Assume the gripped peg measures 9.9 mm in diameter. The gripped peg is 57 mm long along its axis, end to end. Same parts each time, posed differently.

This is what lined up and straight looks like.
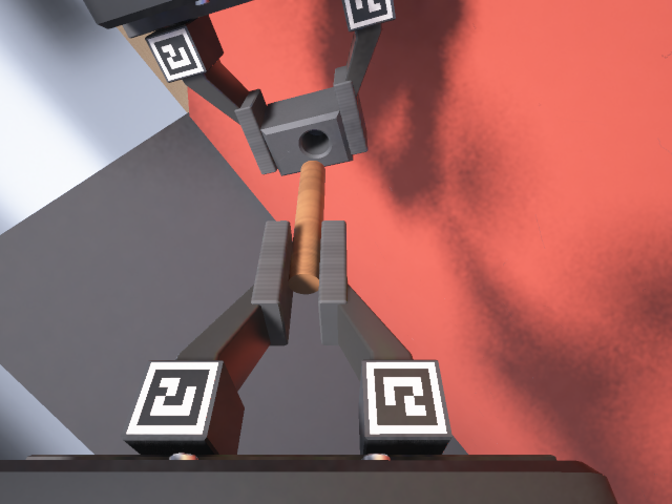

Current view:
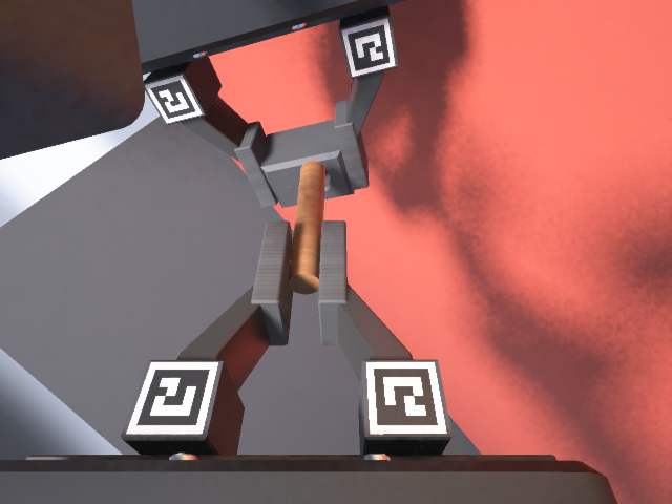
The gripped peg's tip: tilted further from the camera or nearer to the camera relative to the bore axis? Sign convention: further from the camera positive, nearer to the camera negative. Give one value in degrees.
4
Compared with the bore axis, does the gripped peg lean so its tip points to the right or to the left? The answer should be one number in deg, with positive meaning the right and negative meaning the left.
1
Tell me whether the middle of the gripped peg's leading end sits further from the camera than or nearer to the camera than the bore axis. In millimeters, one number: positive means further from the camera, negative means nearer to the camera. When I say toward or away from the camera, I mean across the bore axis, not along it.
-11
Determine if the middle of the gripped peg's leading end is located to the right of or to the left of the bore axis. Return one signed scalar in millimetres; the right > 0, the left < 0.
-1
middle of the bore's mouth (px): (316, 180)
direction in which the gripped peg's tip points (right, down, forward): [0.00, -0.72, 0.69]
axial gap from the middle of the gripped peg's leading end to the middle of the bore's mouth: 6 mm

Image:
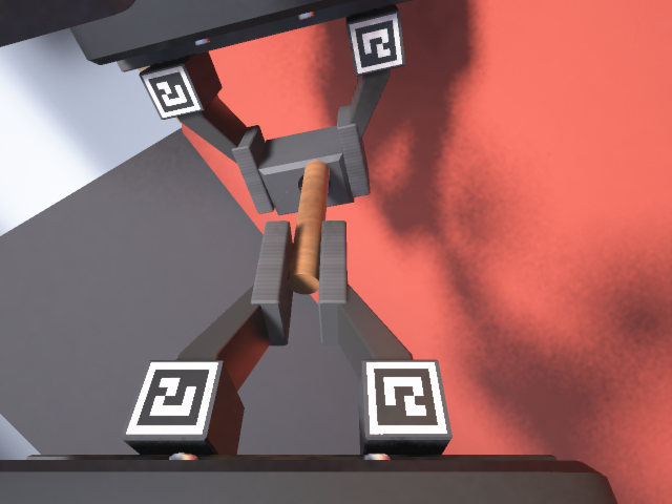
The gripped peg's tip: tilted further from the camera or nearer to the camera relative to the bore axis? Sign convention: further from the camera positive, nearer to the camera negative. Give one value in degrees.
-2
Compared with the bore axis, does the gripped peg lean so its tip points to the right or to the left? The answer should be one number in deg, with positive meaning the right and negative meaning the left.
2
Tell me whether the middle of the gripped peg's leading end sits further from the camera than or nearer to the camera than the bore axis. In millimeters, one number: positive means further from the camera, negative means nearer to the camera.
-8
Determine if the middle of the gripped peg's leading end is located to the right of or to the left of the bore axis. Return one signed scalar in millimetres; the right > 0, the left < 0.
0
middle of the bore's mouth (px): (315, 185)
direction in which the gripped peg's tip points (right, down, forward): [0.04, -0.72, 0.69]
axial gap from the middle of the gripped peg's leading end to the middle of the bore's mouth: 0 mm

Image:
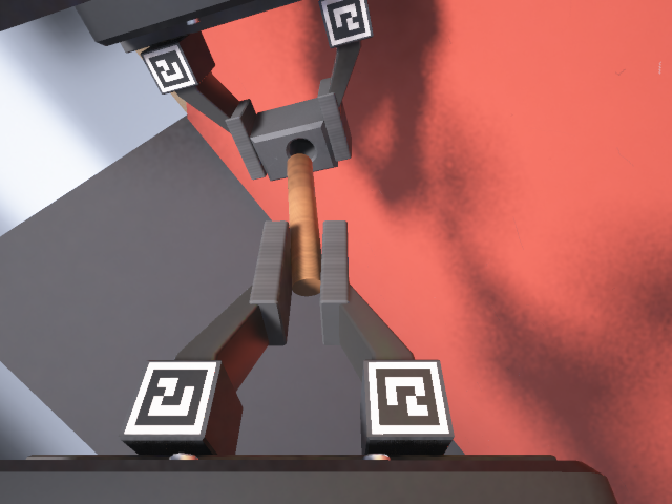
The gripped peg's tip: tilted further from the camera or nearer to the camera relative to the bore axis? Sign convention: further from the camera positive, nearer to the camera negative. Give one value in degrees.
-4
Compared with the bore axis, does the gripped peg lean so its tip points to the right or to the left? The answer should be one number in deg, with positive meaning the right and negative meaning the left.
-7
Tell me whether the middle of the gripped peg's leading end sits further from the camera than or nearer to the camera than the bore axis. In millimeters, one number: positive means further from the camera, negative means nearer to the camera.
-12
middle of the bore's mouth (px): (301, 151)
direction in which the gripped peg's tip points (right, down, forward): [-0.11, -0.78, 0.62]
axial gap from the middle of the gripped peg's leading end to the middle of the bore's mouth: 27 mm

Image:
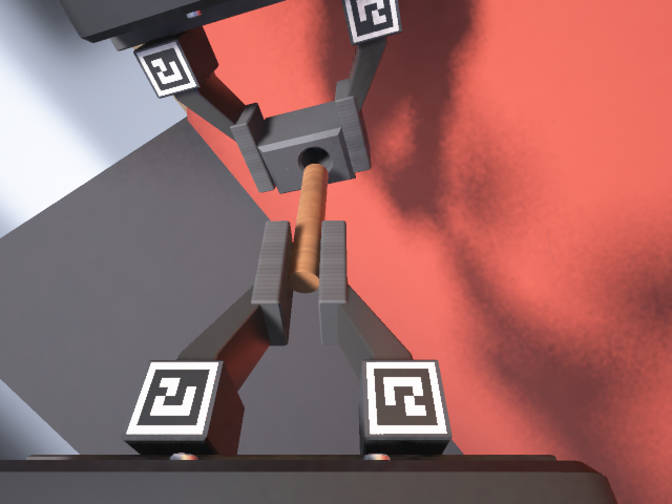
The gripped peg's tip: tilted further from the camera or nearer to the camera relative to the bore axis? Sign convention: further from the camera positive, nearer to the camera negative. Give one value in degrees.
2
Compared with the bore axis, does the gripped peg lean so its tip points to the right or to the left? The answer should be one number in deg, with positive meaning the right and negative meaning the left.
1
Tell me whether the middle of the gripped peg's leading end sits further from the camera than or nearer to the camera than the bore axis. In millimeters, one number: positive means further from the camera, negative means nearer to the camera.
2
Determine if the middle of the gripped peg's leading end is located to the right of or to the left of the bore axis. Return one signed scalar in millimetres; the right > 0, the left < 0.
0
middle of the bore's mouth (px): (315, 162)
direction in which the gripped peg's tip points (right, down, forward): [0.02, -0.69, 0.72]
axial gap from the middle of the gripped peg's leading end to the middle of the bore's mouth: 6 mm

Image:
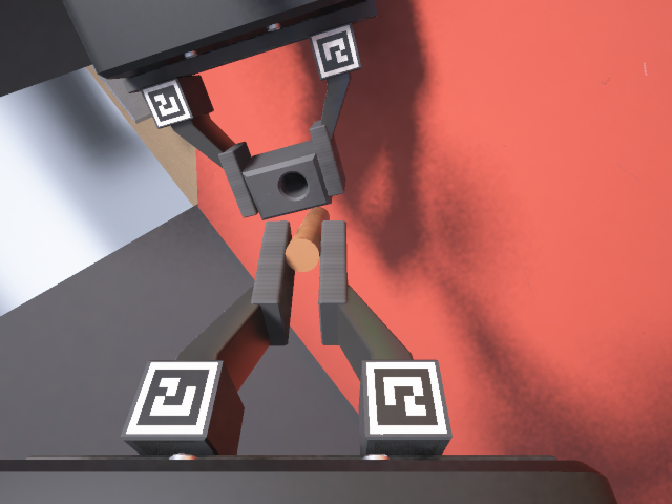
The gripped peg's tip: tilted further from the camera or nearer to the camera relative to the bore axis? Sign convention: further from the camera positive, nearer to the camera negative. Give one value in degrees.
16
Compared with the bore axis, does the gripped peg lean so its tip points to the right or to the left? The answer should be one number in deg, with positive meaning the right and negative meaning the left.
5
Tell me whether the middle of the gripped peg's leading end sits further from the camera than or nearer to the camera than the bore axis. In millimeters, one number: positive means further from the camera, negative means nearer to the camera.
5
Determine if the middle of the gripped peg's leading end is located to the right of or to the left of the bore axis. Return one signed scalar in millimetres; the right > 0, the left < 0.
13
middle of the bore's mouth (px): (293, 186)
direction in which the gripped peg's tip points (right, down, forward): [0.03, -0.25, 0.97]
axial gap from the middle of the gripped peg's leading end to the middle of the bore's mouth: 16 mm

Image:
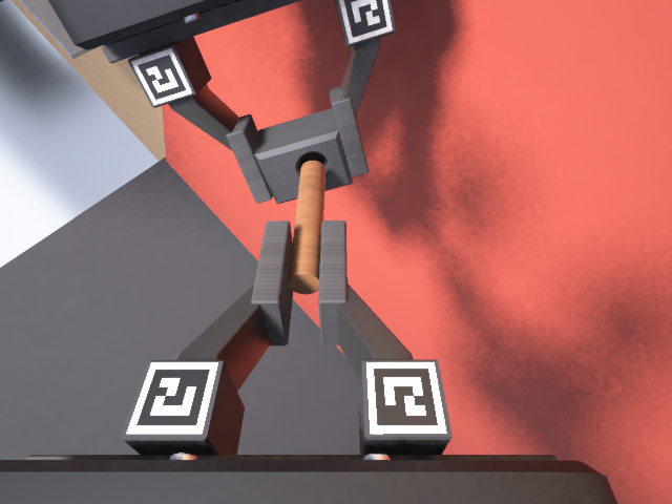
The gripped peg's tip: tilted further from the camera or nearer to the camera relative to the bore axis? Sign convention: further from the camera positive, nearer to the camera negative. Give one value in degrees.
-6
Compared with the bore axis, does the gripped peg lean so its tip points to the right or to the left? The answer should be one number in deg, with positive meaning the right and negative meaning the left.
5
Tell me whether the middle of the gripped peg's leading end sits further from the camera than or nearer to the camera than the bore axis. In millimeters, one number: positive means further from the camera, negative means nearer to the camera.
0
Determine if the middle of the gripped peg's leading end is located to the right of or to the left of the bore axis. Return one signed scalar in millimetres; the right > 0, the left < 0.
0
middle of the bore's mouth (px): (313, 167)
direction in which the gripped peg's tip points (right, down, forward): [0.00, -0.72, 0.69]
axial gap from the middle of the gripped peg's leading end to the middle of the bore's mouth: 4 mm

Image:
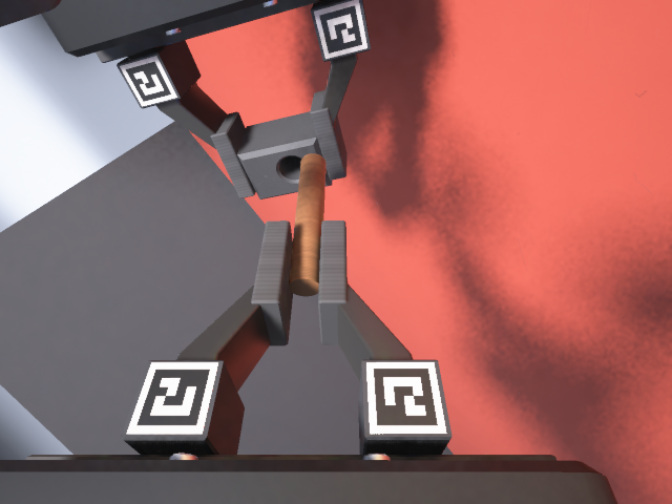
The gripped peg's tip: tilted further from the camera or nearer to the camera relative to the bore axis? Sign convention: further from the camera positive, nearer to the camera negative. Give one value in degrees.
-5
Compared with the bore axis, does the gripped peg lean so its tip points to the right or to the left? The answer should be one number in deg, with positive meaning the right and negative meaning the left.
0
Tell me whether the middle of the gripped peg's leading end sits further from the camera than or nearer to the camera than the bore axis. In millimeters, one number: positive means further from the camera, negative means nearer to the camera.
-11
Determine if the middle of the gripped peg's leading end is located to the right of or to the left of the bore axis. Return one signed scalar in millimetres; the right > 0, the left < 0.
8
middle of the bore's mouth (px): (293, 169)
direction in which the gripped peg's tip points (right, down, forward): [0.01, -0.78, 0.62]
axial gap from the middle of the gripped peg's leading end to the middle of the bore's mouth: 10 mm
